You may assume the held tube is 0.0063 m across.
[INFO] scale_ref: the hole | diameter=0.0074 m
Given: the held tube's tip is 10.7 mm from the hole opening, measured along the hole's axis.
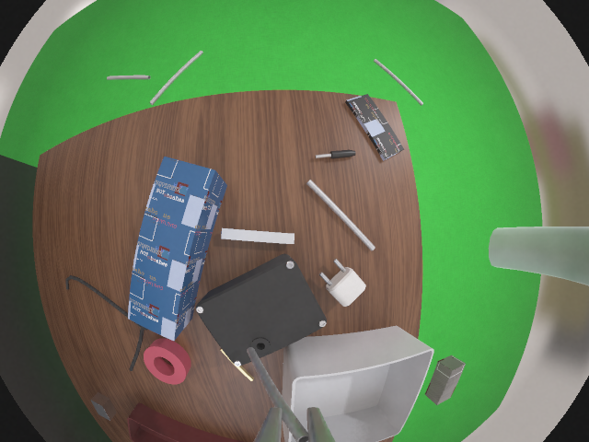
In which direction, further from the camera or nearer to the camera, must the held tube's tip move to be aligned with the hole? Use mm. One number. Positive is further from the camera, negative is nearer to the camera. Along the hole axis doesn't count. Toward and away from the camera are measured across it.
1.6
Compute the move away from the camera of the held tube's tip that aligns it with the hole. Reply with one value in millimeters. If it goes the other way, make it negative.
1.6
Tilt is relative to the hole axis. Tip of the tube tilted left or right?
Left
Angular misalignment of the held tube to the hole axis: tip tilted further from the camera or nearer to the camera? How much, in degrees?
further, 7°
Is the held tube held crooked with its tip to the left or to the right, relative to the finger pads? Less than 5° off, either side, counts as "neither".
left
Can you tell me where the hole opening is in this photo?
[260, 346]
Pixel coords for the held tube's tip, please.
[250, 350]
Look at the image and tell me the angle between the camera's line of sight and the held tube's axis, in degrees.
29°
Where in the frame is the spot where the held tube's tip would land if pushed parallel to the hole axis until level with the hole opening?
[251, 344]
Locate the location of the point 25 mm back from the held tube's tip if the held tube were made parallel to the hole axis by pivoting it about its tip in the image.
[249, 368]
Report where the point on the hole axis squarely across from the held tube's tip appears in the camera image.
[260, 352]
